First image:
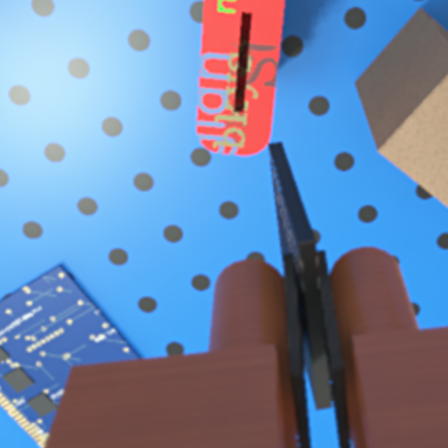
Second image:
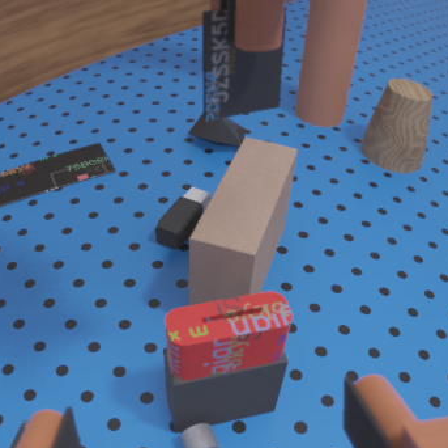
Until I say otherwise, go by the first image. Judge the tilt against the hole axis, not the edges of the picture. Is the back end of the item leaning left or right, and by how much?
Right, 6°
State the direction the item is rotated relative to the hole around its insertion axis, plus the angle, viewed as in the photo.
counterclockwise, 12°
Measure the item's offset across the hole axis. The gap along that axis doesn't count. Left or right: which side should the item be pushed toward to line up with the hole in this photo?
left
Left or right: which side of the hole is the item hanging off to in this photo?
right
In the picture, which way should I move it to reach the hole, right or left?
left
